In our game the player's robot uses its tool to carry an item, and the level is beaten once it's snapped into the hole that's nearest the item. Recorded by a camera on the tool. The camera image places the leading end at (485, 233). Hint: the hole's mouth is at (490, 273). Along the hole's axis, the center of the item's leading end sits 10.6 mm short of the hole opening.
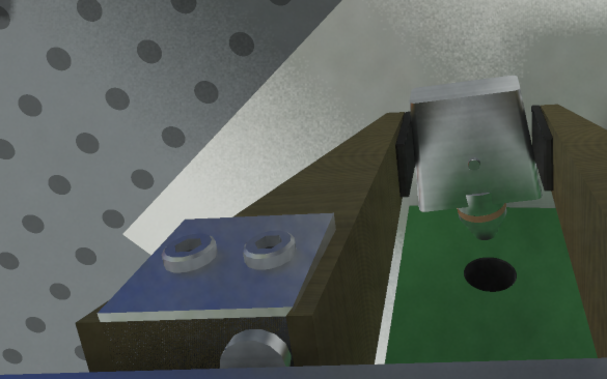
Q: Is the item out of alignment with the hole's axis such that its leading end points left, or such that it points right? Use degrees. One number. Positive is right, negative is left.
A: 8
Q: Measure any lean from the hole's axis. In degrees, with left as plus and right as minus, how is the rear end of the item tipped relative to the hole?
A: +8°
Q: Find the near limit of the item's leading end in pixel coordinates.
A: (485, 240)
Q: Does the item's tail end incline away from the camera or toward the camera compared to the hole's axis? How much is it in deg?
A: Toward, 3°
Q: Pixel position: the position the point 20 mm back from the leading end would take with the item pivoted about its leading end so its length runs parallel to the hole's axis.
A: (488, 153)
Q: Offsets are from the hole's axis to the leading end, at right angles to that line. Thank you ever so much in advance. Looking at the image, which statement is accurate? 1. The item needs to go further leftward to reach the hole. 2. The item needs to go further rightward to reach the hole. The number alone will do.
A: 2
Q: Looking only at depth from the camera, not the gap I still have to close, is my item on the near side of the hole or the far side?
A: It's on the far side.
